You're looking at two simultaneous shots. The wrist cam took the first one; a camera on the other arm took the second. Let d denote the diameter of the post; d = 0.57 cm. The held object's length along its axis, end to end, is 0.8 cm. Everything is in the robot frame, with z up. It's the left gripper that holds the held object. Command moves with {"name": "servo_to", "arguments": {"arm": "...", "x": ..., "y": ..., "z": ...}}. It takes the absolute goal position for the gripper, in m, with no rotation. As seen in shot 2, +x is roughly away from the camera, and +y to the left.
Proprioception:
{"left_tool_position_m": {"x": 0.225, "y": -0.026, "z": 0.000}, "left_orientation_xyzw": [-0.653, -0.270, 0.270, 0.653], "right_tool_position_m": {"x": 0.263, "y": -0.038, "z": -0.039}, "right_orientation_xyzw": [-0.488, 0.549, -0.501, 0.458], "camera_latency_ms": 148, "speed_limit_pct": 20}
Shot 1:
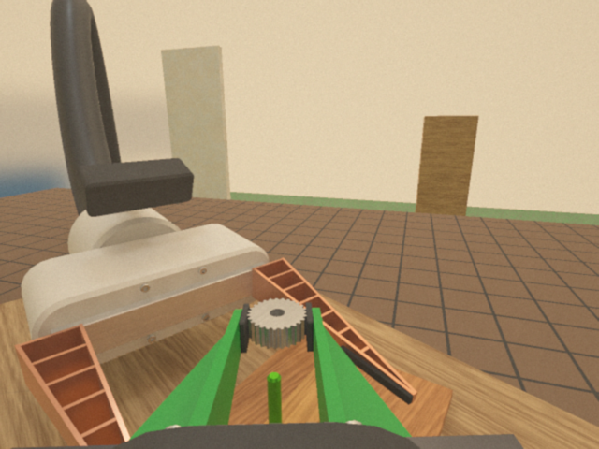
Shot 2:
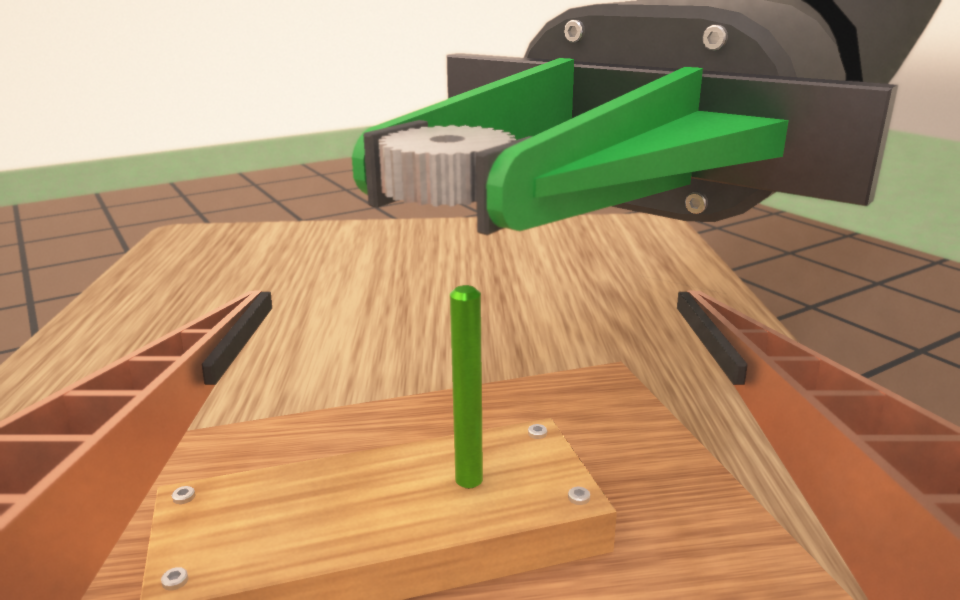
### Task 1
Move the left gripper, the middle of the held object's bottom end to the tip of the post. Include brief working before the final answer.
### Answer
Now at {"x": 0.225, "y": -0.026, "z": 0.000}
Move by {"x": 0.000, "y": -0.002, "z": -0.019}
x: 0.225 + 0.000 = 0.225
y: -0.026 - 0.002 = -0.028
z: 0.000 - 0.019 = -0.019
Answer: {"name": "servo_to", "arguments": {"arm": "left", "x": 0.225, "y": -0.028, "z": -0.019}}
